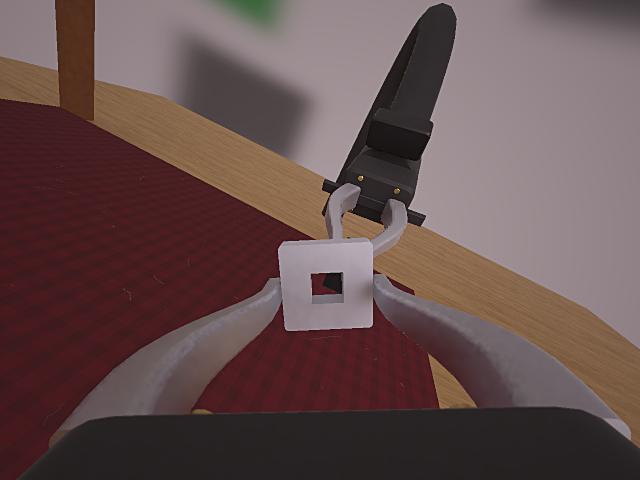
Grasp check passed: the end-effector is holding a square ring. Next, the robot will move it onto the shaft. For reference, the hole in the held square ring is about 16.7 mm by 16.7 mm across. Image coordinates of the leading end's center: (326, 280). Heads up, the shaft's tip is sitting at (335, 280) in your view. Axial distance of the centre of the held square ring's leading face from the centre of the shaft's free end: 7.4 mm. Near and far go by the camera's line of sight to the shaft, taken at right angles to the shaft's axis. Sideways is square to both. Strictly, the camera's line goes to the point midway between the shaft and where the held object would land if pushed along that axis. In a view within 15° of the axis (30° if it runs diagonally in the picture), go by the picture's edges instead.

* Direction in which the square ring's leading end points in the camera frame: [-0.01, -0.22, 0.98]
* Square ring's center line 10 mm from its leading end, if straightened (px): (322, 286)
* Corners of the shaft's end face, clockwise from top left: (329, 266), (348, 275), (341, 293), (321, 285)
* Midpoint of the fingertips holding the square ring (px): (326, 284)
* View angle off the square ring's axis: 22°

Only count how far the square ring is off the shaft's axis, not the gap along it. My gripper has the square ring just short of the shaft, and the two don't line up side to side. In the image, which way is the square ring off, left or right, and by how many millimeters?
Left, 4.1 mm

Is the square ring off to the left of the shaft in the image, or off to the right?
It's off to the left.

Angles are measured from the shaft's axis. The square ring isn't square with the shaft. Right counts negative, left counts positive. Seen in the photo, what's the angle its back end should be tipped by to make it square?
14°

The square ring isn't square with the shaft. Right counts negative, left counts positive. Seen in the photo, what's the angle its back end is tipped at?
-14°
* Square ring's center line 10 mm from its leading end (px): (327, 288)

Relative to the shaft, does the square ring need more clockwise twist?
Yes.

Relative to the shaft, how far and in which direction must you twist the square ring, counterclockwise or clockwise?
Twist it 22° clockwise.
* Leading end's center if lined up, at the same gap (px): (332, 284)
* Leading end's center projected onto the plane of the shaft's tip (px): (329, 276)

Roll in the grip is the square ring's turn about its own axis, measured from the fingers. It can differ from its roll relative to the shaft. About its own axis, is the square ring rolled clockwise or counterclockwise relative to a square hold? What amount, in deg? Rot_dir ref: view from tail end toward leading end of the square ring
0°
